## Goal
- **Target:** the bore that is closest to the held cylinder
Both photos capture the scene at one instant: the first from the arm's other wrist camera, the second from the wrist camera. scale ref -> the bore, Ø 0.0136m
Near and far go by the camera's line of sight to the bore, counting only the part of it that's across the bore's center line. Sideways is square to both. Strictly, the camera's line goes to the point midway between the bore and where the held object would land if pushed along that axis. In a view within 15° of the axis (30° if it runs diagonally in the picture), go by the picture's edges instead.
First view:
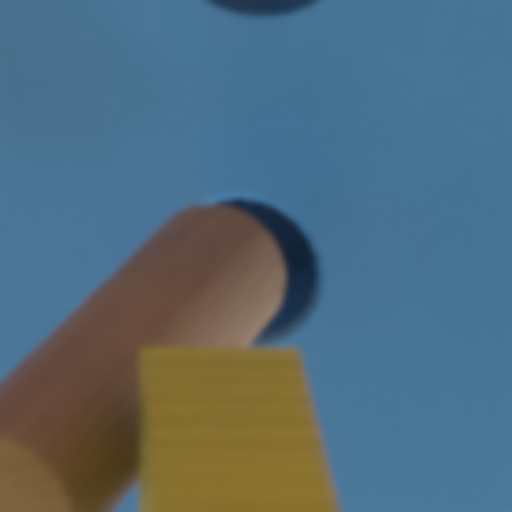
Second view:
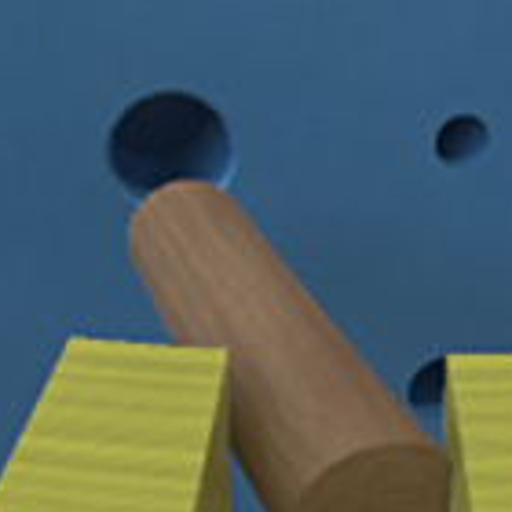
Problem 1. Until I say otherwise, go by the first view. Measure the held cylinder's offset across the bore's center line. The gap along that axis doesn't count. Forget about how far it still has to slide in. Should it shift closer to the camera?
No

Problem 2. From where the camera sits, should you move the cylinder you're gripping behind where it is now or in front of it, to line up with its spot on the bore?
Behind

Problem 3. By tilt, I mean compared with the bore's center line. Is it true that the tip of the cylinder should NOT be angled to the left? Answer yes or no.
no

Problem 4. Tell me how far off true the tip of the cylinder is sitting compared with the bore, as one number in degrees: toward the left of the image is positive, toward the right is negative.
-6°
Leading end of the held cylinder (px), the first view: (217, 270)
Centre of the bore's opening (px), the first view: (242, 270)
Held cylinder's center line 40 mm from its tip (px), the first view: (44, 458)
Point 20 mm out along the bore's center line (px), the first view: (199, 354)
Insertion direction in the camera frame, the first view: [0.28, -0.25, 0.93]
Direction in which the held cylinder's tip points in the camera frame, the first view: [0.39, -0.23, 0.89]
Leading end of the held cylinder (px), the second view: (186, 235)
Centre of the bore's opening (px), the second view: (171, 153)
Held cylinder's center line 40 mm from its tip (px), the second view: (324, 443)
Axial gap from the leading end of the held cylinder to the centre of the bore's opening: 12.4 mm
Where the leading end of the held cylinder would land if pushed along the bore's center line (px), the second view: (173, 192)
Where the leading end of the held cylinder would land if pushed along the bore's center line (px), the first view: (243, 222)

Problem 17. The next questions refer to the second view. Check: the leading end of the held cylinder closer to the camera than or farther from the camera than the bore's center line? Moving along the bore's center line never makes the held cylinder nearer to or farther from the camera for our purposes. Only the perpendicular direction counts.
Farther

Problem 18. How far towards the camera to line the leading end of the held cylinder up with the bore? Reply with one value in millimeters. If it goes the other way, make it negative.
4.5
